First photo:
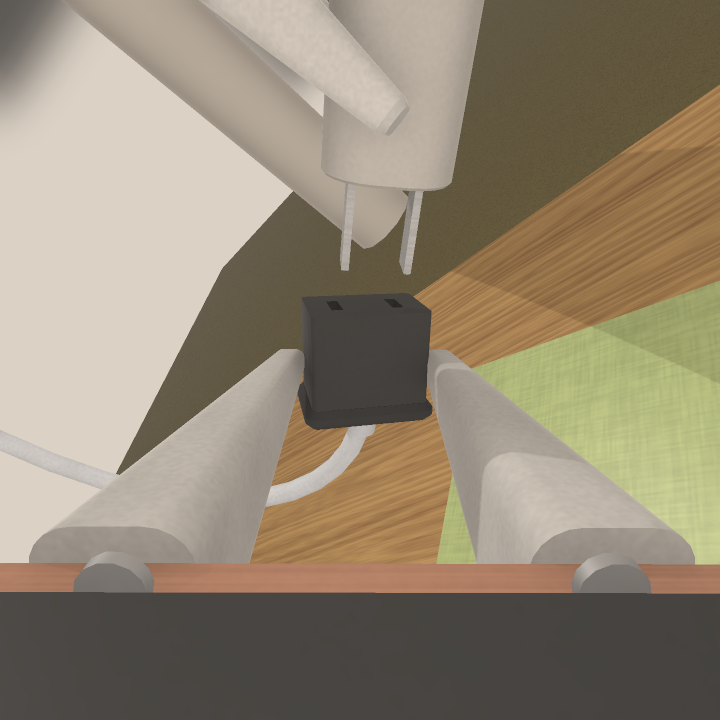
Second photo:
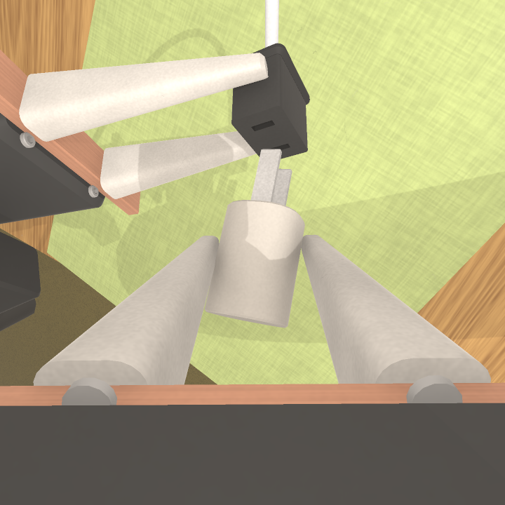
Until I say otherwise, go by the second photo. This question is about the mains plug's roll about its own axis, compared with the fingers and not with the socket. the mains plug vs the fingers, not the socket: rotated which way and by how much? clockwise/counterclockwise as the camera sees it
counterclockwise, 19°
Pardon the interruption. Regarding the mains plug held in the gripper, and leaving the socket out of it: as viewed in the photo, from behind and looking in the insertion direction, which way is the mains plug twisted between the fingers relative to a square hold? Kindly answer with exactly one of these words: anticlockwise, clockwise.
anticlockwise
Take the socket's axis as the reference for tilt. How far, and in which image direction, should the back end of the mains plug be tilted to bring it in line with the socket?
11° to the right
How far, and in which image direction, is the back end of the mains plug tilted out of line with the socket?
11° to the left
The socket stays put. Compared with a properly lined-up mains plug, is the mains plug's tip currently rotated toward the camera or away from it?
The tip is rotated 7° toward the camera.
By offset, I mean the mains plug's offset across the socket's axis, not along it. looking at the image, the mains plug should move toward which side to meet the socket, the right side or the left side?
the left side
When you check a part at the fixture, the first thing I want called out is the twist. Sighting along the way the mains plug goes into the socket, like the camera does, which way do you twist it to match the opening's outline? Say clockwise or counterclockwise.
counterclockwise
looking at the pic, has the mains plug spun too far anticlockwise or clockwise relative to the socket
clockwise
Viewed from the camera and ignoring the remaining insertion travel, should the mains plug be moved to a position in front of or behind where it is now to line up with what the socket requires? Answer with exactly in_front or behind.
in_front
